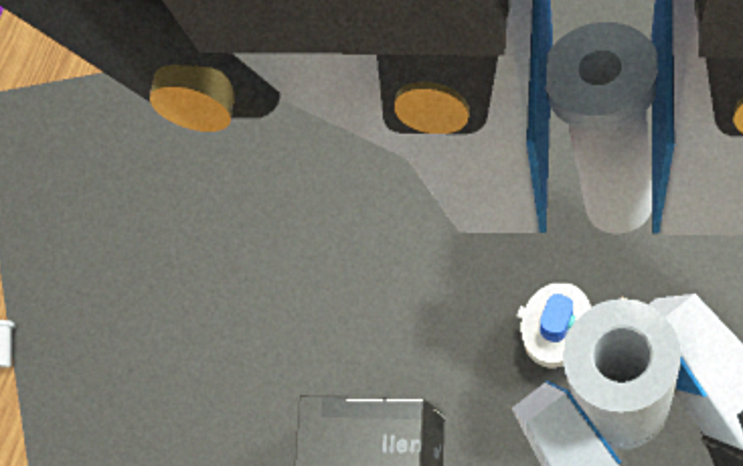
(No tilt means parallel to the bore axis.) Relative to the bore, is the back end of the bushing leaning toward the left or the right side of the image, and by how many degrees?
Toward the left side, 4 degrees

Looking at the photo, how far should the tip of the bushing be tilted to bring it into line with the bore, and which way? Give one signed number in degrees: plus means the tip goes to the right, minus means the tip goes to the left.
-4°

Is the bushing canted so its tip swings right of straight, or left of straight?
Right

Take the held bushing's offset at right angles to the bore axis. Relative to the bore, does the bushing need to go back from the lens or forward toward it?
Forward toward the lens, 9.6 mm.

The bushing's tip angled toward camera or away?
toward

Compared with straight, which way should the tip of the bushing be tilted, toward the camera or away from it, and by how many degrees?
Away from the camera, 6°

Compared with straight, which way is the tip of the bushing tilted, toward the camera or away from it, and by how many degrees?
Toward the camera, 6°
